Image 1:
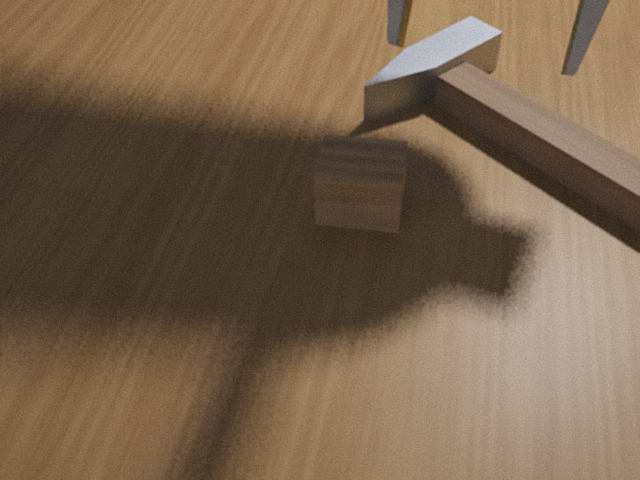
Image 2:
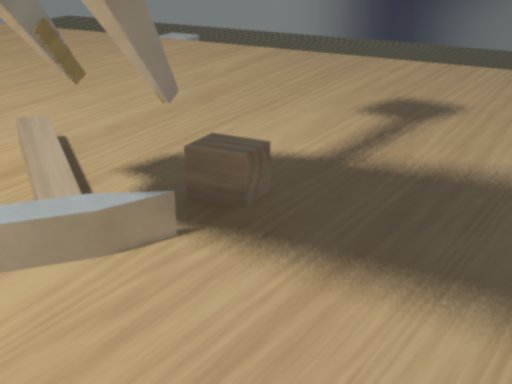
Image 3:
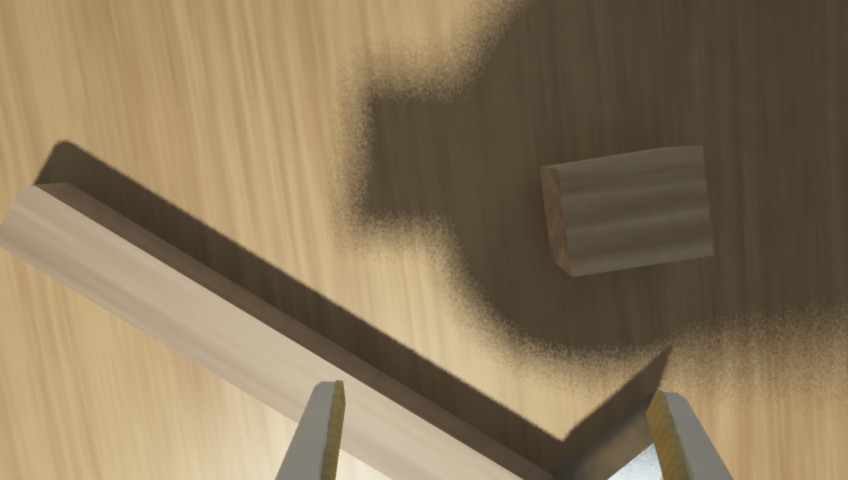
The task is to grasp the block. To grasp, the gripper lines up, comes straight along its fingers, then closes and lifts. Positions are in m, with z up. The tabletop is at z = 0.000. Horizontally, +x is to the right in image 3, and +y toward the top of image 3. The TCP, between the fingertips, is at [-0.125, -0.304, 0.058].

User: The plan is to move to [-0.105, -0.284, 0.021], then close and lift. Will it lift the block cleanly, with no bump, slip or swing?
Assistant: No.

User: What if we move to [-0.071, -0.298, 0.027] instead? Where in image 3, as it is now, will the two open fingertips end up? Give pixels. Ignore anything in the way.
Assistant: [575, 324] and [824, 332]

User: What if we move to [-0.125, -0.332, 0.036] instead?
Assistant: [359, 468] and [613, 477]
